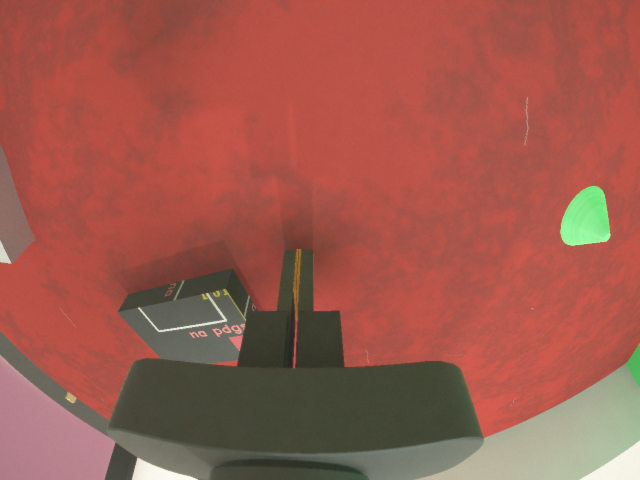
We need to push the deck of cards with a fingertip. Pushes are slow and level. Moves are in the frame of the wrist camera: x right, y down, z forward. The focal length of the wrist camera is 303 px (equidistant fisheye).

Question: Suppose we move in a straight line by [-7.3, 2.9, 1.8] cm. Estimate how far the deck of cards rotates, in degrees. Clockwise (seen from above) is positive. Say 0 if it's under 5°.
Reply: -12
